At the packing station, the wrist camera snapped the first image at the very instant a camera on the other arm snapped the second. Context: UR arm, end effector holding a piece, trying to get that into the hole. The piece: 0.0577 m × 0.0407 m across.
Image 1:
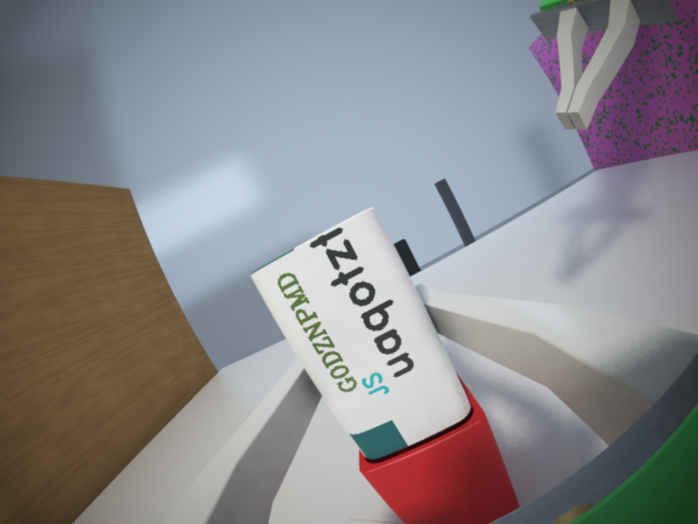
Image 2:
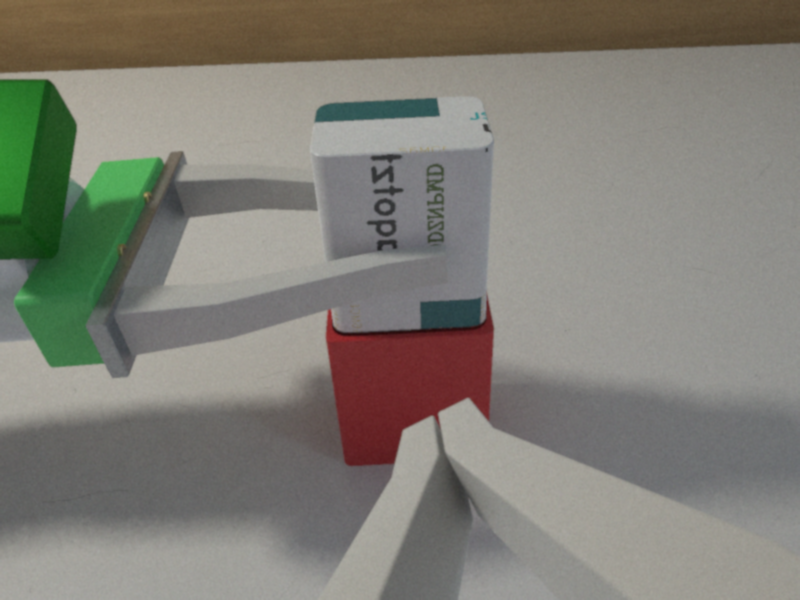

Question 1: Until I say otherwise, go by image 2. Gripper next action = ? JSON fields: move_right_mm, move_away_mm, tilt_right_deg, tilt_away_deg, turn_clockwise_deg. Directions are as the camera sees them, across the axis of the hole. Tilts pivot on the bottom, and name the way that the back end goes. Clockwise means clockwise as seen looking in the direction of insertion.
{"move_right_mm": -0.1, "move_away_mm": 0.0, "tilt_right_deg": 0, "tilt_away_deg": 0, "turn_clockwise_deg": 0}
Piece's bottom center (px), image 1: [406, 398]
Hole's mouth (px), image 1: [408, 400]
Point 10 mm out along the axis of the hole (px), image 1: [397, 383]
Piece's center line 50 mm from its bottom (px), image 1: [348, 294]
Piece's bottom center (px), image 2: [408, 296]
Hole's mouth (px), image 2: [407, 298]
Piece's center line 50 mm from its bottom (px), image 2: [403, 184]
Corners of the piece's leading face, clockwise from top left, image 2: [338, 269], [474, 263], [486, 325], [333, 333]
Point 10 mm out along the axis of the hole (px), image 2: [406, 278]
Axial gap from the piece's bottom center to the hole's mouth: 1 mm
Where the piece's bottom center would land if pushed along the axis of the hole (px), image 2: [408, 298]
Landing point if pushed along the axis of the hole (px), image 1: [407, 400]
